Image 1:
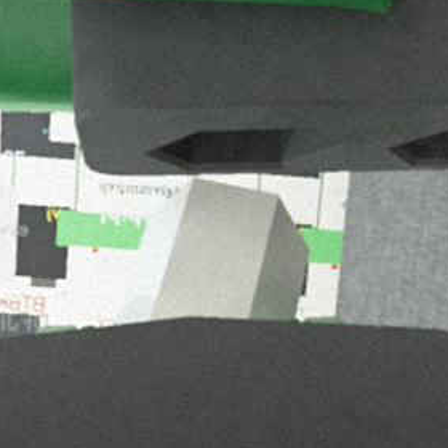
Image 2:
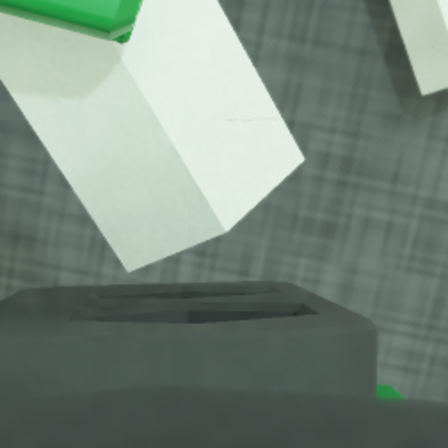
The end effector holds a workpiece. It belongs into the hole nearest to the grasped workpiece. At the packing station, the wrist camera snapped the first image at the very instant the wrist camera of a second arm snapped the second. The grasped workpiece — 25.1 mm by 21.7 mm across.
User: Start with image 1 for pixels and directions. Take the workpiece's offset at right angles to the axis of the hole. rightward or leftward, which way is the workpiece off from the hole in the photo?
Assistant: leftward

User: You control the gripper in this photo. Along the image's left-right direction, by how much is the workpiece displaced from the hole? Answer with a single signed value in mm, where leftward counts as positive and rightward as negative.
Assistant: +3 mm

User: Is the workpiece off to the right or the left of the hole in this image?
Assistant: The left

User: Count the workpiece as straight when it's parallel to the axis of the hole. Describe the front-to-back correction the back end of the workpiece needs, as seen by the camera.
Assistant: Leaning away from the camera

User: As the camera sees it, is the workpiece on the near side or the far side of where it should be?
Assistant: the far side

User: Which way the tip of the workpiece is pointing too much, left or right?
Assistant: It points too much to the right.

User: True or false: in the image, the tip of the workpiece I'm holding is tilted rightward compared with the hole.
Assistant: True

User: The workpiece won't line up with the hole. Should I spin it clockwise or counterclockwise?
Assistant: Spin it 3° clockwise.

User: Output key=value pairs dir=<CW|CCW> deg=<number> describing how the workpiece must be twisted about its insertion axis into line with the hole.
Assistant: dir=CW deg=3

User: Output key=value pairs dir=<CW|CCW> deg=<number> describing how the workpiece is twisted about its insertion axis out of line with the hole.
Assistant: dir=CCW deg=3
